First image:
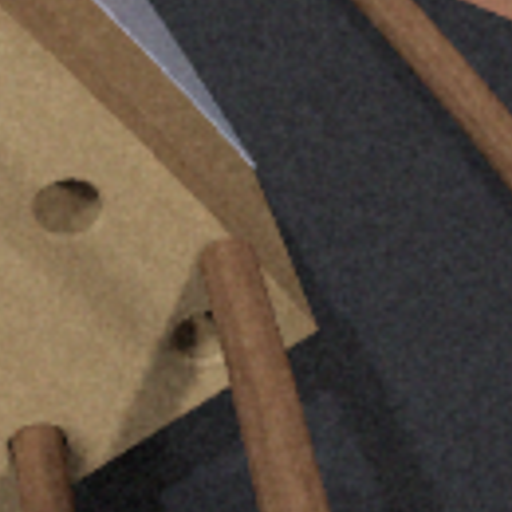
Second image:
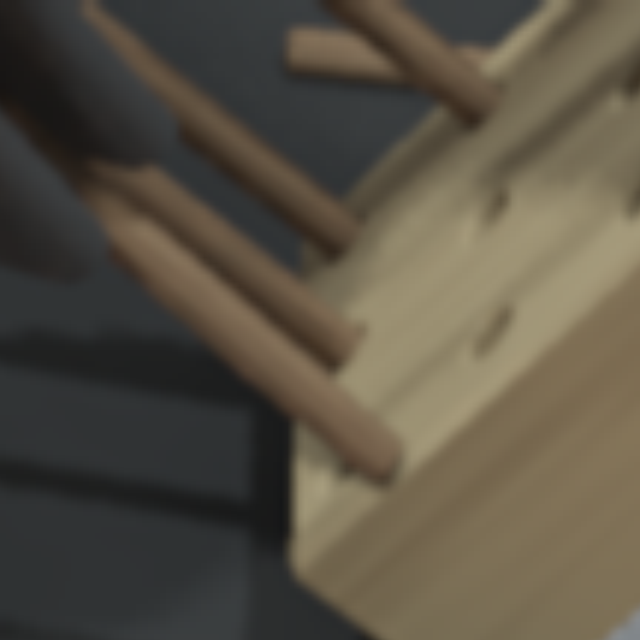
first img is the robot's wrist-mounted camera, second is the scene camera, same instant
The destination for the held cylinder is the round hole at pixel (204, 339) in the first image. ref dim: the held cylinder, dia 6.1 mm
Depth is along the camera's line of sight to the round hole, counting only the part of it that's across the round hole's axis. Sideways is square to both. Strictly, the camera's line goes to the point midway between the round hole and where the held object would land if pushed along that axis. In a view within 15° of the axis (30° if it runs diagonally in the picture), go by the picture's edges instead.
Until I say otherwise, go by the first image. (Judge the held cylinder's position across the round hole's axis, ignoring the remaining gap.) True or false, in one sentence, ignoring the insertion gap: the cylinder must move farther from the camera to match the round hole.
True, it must move farther from the camera.
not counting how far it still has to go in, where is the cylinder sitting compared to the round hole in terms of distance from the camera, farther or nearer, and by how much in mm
nearer, 11 mm
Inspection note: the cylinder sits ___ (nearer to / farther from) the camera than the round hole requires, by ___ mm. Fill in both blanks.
Nearer to, 11 mm
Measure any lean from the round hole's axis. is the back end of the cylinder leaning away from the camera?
no
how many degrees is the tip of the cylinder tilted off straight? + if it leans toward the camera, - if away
-2°
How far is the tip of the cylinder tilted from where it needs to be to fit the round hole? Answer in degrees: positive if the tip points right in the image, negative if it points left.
+2°
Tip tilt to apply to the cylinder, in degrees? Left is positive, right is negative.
+2°
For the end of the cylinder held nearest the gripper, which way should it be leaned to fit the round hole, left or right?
right
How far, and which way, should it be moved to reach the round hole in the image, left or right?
5 mm left
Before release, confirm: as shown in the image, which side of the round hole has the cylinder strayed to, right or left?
Right
